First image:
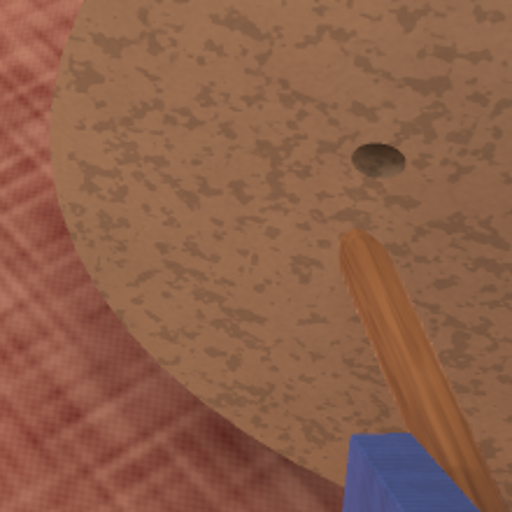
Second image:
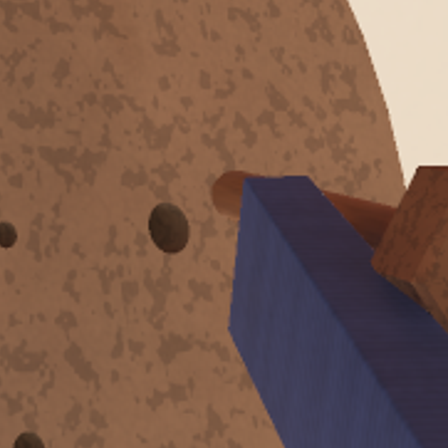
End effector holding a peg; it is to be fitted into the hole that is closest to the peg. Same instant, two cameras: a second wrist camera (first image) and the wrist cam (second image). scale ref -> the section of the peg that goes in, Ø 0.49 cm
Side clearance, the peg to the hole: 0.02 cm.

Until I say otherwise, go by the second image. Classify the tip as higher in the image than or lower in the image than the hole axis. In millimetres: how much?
3 mm higher
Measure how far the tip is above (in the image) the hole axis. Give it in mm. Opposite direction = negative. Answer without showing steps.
3
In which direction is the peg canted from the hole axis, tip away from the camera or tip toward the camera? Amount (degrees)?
23.6° away
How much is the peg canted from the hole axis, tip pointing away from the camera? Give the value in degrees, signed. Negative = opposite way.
23.6
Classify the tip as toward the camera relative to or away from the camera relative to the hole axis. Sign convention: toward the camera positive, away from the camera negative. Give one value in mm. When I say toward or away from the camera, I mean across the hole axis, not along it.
-1
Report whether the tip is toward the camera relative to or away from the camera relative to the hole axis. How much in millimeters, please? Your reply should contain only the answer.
1 mm away
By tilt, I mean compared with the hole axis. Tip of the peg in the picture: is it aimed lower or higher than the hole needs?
higher
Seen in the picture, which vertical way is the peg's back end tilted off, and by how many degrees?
Down, 8.5°
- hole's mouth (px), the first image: [378, 161]
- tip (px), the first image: [354, 239]
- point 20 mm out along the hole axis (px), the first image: [348, 313]
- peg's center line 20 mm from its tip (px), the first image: [422, 393]
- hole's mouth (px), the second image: [169, 227]
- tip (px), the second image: [226, 192]
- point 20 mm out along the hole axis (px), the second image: [315, 214]
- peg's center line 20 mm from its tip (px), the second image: [310, 216]
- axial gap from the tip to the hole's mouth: 9 mm
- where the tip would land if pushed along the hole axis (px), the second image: [168, 199]
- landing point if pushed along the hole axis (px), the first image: [366, 178]
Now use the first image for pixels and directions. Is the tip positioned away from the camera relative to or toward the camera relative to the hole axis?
away
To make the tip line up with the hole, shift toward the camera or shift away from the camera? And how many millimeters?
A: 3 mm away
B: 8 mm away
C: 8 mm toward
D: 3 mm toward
D
